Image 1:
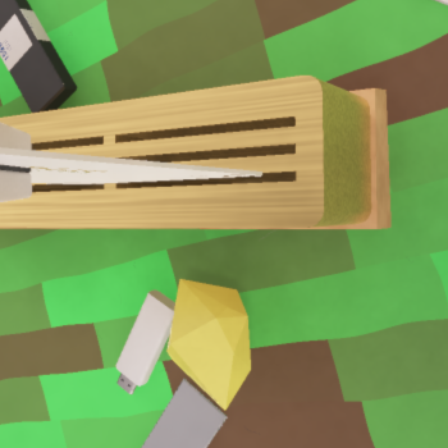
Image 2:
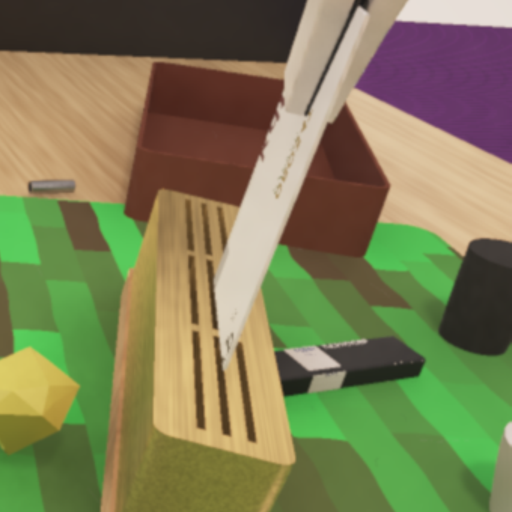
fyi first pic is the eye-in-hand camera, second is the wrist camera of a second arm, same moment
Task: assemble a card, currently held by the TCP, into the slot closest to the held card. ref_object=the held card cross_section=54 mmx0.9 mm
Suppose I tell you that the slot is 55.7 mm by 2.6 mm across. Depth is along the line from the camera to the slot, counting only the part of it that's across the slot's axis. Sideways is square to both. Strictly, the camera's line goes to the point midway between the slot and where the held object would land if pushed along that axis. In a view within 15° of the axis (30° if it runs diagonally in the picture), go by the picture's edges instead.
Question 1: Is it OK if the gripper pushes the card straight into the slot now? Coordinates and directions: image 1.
Yes. It's lined up and straight, so guide it straight in.
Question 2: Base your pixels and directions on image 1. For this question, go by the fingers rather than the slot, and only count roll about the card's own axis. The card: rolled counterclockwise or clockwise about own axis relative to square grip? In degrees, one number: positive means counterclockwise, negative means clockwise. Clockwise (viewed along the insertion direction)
0.0
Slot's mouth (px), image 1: [197, 180]
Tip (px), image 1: [162, 178]
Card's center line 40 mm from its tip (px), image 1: [59, 172]
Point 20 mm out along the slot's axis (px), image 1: [158, 178]
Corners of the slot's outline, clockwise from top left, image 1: [115, 180], [296, 171], [296, 181], [115, 188]
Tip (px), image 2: [219, 321]
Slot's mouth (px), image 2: [198, 375]
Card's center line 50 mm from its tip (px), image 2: [286, 147]
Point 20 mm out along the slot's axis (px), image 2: [221, 316]
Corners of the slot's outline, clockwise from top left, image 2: [191, 329], [199, 331], [206, 430], [196, 428]
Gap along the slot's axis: 18 mm
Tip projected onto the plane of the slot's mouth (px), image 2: [198, 375]
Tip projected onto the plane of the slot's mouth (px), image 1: [197, 180]
